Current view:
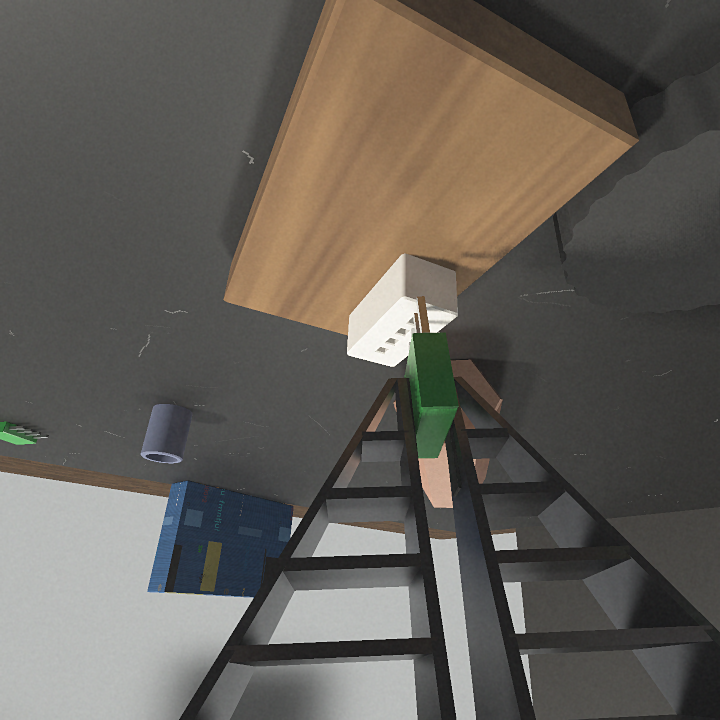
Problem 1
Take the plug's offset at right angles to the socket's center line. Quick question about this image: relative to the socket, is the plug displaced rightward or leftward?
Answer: It's displaced rightward.

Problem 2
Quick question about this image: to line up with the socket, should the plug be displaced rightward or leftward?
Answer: It should be displaced leftward.

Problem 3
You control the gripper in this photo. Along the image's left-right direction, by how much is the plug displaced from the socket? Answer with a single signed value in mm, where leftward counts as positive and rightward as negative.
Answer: -4.0 mm

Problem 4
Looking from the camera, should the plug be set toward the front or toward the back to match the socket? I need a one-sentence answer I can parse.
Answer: It should be set toward the back.

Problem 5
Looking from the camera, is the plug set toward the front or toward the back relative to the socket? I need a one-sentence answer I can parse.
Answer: It is set toward the front.

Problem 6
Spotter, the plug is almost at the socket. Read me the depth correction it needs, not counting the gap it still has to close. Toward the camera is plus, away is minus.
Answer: -9.8 mm

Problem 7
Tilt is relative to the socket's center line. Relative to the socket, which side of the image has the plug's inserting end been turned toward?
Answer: Left

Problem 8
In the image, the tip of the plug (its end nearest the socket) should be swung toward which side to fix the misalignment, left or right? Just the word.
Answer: right

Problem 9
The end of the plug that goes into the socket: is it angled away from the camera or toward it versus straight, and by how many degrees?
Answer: Away from the camera, 6°

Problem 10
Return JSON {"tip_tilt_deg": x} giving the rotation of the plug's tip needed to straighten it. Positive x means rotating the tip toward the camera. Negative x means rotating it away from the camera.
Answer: {"tip_tilt_deg": 6}

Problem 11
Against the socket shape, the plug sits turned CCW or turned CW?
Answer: CCW

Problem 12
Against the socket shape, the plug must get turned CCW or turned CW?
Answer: CW

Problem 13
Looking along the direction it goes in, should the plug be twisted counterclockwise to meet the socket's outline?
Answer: No.
